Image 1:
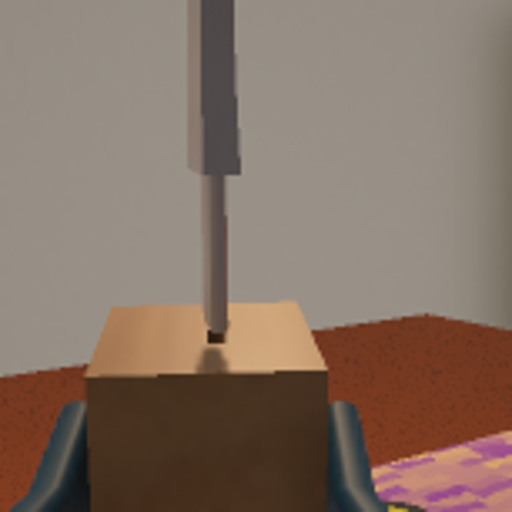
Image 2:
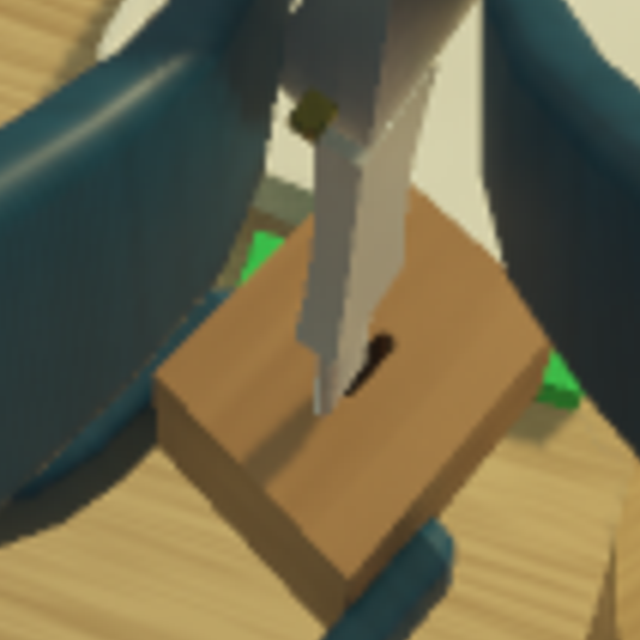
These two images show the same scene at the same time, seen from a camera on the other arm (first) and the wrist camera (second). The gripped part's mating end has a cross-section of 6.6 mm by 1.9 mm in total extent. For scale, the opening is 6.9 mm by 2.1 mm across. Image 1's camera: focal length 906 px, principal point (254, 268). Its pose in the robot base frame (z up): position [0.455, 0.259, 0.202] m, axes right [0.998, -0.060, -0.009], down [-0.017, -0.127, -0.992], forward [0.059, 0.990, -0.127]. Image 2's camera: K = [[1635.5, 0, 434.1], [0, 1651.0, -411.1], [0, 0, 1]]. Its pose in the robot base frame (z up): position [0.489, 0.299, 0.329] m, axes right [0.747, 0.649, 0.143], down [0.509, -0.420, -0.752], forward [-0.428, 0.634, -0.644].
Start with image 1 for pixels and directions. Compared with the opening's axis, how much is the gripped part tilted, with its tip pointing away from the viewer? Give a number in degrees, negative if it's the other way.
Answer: 0
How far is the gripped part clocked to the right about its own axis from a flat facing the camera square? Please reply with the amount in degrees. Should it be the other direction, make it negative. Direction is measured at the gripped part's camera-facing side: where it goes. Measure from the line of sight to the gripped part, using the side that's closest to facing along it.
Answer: 10
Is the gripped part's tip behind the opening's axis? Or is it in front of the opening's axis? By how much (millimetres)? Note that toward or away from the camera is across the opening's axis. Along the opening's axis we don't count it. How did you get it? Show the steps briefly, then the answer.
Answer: Image 1: tip at (215, 325), opening at (216, 335)
Image 2: tip at (338, 383), opening at (366, 363)
Let g be the gap along the axis, d the offset away from image 1's camera, and s the offset to the right in image 1
s ≈ -0.1 mm
In image 1 it looks 1.1 mm out along the axis: 0.96 g + 0.27 d = 1.1
In image 2 it looks -2.0 mm out along the axis: 0.37 g + 0.77 d - 0.52 s = -2.0
Solving: g = 2.2 mm, d = -3.7 mm
=> 3.7 mm in front
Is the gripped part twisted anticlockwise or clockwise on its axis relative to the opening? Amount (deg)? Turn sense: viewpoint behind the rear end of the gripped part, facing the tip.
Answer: 9° anticlockwise
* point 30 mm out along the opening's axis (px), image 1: (211, 62)
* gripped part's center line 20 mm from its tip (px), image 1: (212, 139)
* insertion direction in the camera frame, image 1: [0.01, 0.98, 0.19]
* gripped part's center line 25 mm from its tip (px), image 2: (356, 254)
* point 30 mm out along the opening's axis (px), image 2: (391, 206)
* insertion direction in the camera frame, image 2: [-0.10, 0.72, 0.68]
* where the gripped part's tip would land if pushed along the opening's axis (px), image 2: (337, 392)
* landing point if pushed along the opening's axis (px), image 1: (216, 344)
